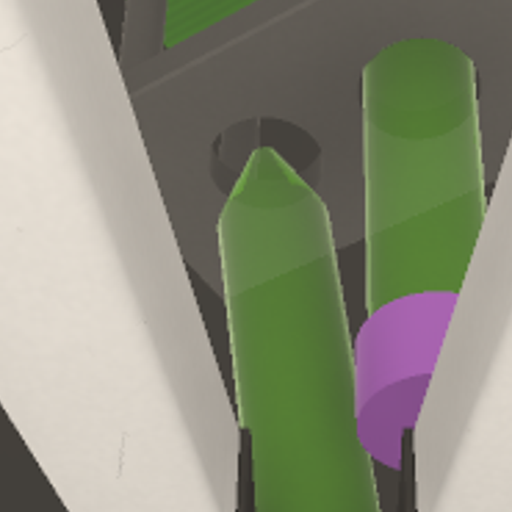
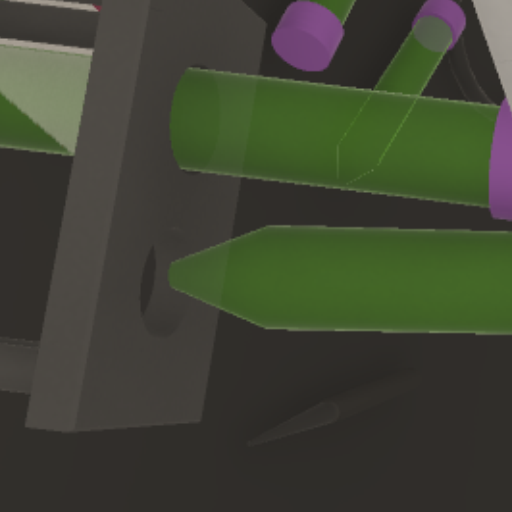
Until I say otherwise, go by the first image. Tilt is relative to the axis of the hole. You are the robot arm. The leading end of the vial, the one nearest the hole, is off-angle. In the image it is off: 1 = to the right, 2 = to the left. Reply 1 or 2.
2

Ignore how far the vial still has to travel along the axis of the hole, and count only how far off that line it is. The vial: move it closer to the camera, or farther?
Farther

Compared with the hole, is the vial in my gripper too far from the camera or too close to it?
It's too close to the camera.

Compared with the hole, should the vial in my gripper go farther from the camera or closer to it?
It should go farther from the camera.
